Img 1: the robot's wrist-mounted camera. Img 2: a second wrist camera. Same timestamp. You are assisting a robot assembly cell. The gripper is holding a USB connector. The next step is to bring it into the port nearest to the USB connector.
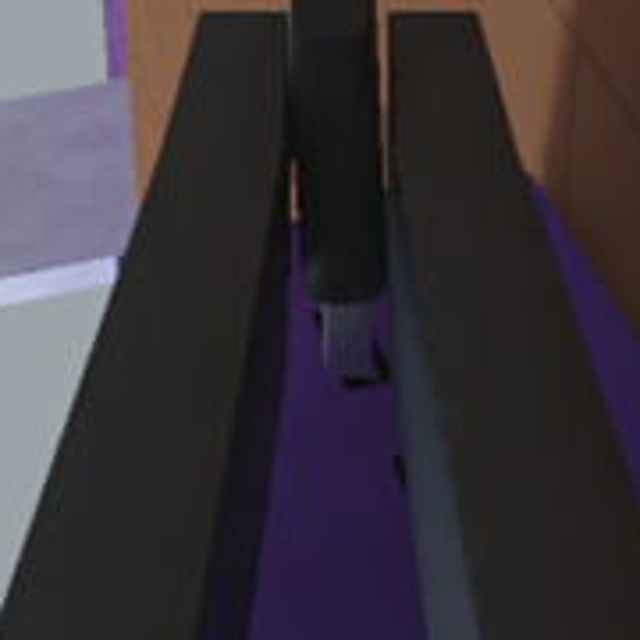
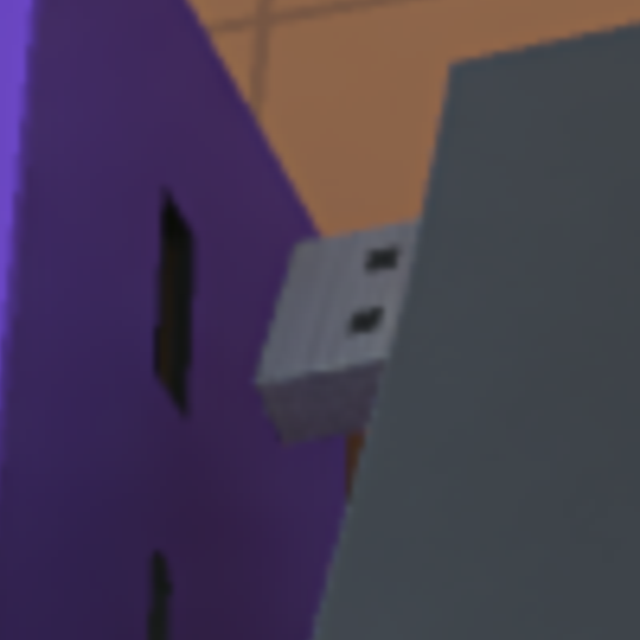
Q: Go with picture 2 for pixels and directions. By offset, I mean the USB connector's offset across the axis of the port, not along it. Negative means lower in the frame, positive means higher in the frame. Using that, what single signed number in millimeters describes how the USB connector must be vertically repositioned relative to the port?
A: +3 mm

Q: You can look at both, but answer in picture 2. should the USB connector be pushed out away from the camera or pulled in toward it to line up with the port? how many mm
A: pushed out away from the camera, 5 mm

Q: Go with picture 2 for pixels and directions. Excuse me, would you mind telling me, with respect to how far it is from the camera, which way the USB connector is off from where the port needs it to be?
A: Too near the camera

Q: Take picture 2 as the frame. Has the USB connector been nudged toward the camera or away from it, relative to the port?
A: Toward it

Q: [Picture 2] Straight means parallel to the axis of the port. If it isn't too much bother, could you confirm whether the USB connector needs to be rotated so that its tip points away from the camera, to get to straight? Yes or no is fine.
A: No

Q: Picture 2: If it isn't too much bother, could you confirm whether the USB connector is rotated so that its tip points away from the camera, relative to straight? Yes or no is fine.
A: Yes

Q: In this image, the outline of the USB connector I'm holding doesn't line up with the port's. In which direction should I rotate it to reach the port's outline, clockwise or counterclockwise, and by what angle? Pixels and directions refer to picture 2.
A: Counterclockwise, 17°.

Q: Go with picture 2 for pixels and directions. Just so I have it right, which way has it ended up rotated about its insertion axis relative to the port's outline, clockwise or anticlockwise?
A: Clockwise

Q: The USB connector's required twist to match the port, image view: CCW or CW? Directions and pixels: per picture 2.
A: CCW
